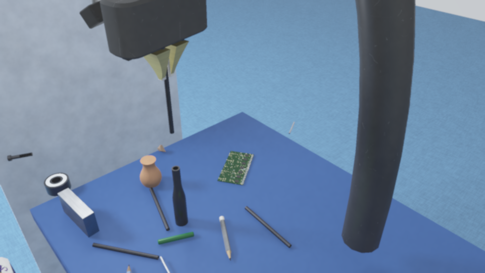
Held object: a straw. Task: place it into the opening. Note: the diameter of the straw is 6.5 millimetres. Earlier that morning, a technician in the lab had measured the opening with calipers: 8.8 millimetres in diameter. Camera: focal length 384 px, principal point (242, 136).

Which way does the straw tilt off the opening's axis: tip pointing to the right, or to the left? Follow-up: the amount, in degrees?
0 deg
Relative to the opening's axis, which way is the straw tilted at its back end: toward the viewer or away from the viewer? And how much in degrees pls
0 deg
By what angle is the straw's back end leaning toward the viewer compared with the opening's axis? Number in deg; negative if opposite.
0
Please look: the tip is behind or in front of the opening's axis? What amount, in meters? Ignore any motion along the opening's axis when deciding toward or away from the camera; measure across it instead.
Hard to tell from this view: somewhere between 0.0040 m in front and 0.0070 m behind. I'd look again from closer, or from another side.
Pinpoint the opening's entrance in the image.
(175, 168)
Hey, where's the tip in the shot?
(172, 132)
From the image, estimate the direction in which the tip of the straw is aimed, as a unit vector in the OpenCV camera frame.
[-0.02, 0.82, 0.57]
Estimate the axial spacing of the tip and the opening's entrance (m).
0.0659
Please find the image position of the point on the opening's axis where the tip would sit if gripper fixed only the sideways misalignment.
(171, 132)
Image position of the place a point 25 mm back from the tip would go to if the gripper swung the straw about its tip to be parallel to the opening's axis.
(170, 117)
